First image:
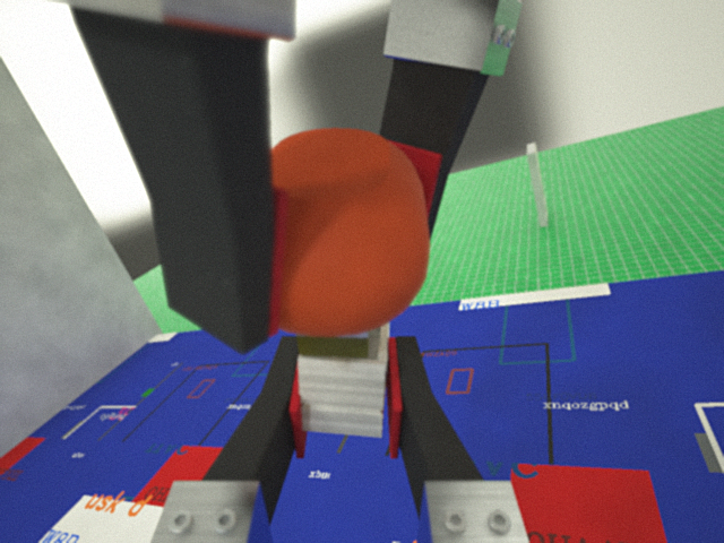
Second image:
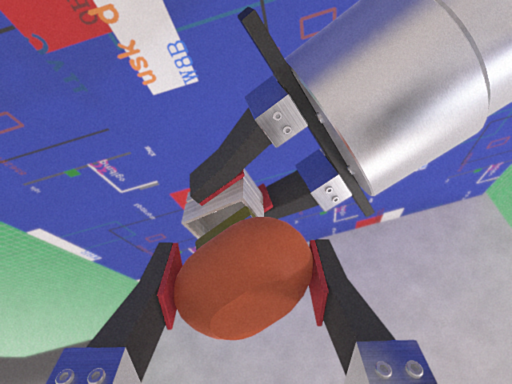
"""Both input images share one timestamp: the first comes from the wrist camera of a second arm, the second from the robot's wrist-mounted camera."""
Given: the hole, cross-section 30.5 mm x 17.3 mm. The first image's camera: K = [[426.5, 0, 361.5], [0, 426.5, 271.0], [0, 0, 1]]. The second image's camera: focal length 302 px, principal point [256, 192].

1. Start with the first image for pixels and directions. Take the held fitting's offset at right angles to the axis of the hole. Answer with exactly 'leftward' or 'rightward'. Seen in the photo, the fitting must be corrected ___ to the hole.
rightward

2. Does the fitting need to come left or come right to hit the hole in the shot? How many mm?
Right, 3 mm

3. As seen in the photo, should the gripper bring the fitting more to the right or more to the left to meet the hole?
It should bring it more to the right.

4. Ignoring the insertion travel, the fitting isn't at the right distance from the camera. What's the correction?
Move it farther from the camera.

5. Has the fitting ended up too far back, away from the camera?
No

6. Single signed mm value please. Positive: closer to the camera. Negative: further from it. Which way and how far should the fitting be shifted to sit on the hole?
-2

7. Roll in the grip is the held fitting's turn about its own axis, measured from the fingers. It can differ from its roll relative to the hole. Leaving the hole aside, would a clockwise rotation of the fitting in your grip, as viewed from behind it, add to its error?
No

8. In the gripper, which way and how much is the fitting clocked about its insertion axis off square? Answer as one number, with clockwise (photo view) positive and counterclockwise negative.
-32°

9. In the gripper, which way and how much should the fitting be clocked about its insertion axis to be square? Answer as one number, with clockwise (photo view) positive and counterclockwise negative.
32°

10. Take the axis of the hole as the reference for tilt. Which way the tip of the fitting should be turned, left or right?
It should be turned to the left.

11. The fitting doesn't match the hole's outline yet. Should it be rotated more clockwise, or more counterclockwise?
It should be rotated more clockwise.

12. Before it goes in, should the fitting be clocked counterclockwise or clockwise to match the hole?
clockwise

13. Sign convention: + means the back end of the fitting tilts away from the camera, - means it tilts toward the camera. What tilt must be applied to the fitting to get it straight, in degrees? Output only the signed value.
+16

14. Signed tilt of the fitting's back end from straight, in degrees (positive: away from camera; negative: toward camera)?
-16°
